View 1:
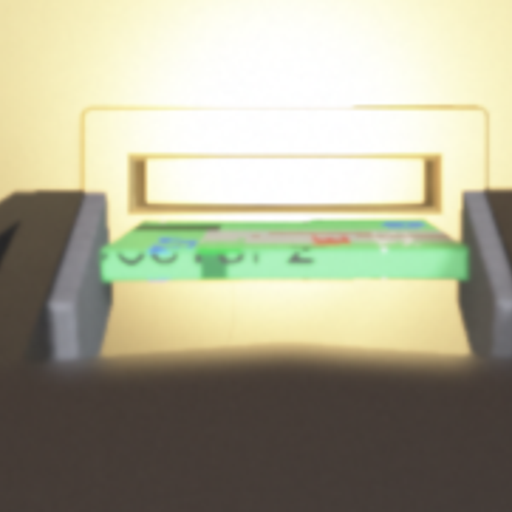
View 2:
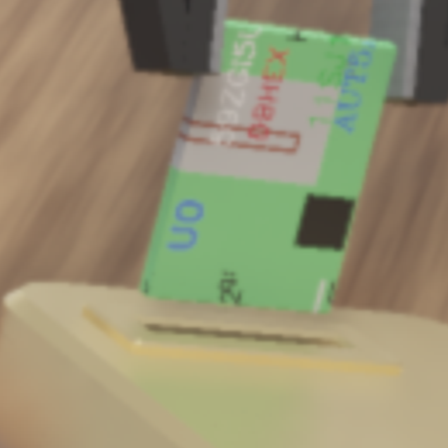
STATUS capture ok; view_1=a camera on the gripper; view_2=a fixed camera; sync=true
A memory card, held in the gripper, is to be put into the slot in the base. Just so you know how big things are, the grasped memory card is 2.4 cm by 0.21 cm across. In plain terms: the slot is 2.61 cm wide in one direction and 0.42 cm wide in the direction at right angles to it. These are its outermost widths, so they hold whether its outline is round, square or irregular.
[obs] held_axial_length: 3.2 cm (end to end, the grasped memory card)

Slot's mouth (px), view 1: (284, 183)
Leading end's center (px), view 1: (284, 230)
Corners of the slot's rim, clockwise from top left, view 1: (134, 160), (435, 159), (435, 207), (134, 208)
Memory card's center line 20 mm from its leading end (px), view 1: (284, 250)
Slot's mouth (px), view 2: (246, 332)
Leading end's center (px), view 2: (234, 303)
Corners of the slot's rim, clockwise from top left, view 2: (136, 317), (334, 334), (352, 346), (153, 329)
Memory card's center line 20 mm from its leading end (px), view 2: (278, 134)
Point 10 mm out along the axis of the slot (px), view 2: (268, 247)
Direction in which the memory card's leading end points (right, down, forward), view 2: [-0.25, 0.97, 0.05]
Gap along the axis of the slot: 2.0 mm
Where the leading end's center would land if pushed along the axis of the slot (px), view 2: (230, 320)
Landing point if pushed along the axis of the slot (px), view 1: (284, 229)

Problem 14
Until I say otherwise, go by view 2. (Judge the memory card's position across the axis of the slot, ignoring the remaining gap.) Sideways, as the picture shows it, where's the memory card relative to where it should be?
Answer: Too far left

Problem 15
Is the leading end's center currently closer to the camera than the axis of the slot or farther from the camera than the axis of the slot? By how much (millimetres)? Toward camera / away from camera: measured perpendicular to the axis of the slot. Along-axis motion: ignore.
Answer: 3.4 mm farther

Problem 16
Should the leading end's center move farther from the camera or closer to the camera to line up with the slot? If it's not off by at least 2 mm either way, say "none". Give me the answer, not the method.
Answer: Closer

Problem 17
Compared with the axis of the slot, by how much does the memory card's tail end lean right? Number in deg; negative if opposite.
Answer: -1

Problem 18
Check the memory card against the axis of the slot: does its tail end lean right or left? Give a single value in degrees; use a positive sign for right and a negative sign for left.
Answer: -1

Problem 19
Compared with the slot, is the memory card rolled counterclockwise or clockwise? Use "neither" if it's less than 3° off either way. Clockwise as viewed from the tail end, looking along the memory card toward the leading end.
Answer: neither

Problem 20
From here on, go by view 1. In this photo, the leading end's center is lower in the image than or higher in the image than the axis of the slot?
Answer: Lower

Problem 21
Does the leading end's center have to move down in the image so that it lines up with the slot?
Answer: No
